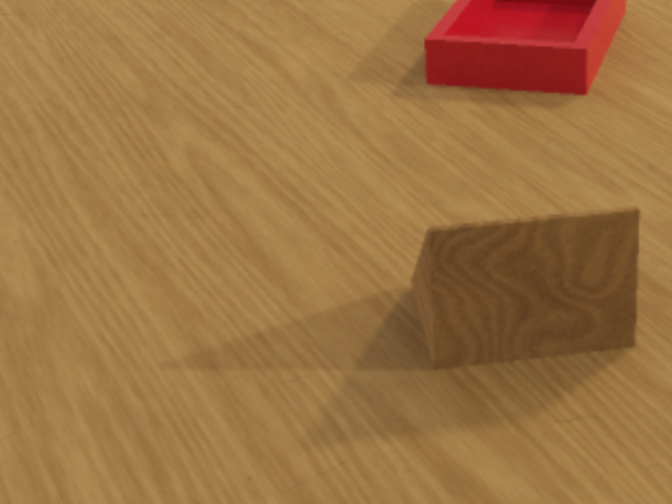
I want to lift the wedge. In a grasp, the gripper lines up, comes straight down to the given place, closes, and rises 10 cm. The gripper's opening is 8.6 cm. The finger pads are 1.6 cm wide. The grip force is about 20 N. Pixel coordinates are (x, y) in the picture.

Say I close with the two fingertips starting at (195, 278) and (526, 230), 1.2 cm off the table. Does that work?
No
